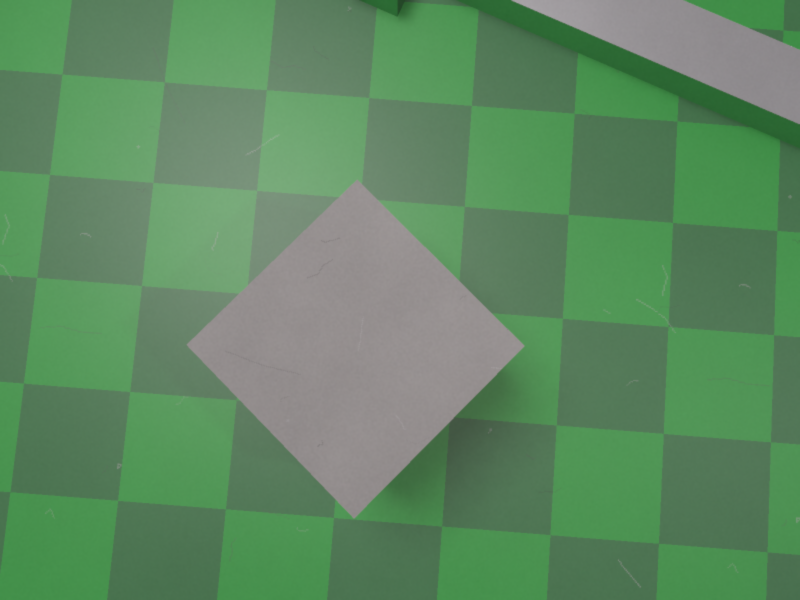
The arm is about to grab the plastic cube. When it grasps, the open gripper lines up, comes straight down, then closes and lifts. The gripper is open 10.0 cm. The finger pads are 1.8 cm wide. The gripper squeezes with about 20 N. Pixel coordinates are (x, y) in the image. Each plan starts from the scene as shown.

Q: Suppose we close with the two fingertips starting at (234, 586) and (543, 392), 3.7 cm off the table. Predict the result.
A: A finger catches its edge, and pushes it aside.

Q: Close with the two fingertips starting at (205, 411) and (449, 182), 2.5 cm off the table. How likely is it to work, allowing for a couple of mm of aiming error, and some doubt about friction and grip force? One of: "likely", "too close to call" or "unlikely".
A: likely

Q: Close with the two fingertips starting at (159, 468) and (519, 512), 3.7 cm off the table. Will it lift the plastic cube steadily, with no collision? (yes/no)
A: no
